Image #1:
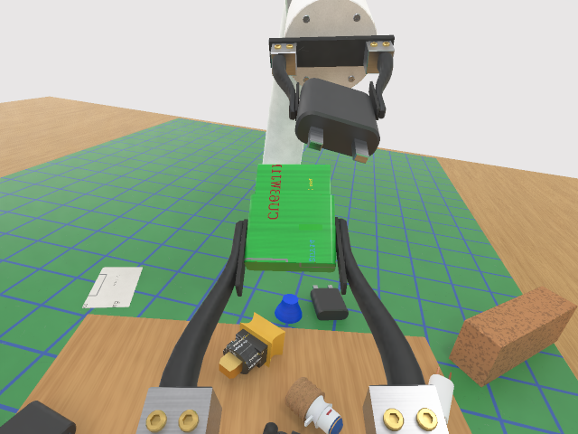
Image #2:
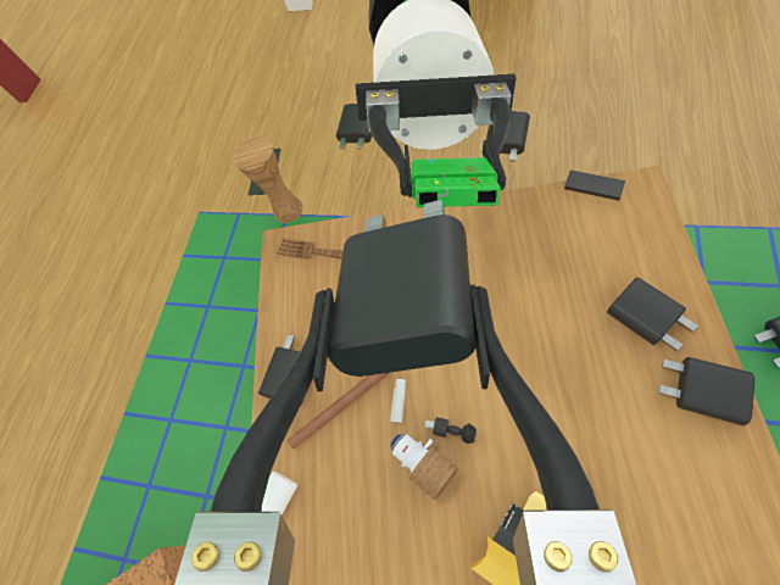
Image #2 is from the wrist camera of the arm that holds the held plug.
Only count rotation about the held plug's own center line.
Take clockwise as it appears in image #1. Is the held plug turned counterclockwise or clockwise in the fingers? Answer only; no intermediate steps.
clockwise
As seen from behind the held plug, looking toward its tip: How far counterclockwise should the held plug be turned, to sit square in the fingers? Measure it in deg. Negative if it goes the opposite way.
-17
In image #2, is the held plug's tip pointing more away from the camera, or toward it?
away
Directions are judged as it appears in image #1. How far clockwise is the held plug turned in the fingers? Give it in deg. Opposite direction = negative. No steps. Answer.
17
